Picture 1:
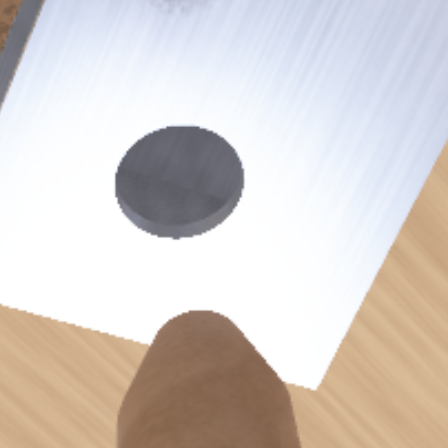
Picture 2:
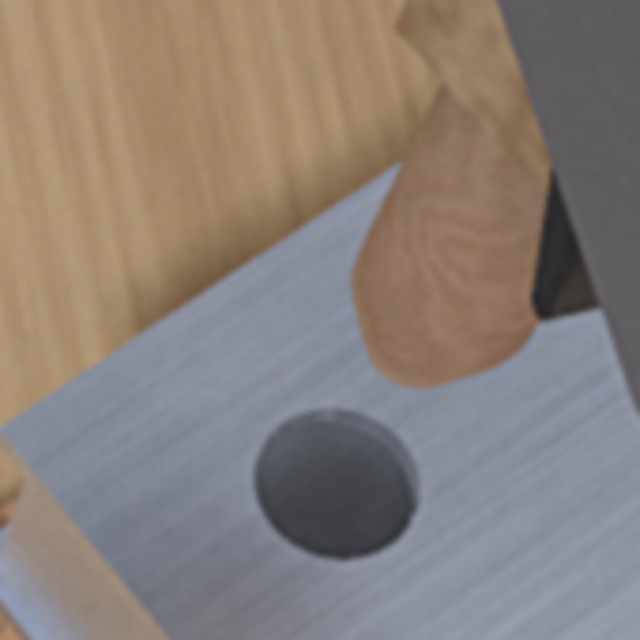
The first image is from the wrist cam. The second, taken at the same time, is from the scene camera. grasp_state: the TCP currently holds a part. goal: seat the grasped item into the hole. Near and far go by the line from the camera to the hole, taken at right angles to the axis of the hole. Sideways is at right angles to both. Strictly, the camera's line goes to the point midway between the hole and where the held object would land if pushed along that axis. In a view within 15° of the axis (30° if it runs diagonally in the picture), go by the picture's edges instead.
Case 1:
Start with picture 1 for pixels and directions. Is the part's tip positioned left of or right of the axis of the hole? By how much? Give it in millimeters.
Left, 0.1 mm

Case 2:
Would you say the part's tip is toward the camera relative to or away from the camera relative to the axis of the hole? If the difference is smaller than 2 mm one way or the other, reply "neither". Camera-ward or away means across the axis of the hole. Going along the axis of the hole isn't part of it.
neither
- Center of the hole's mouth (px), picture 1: (179, 183)
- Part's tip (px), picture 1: (197, 348)
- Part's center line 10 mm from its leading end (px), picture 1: (205, 423)
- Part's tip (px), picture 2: (416, 342)
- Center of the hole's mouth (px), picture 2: (337, 483)
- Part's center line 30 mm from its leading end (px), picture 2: (515, 169)
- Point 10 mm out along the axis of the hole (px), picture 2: (360, 441)
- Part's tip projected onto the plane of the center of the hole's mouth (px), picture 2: (336, 482)
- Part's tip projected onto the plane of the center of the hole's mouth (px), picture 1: (179, 182)
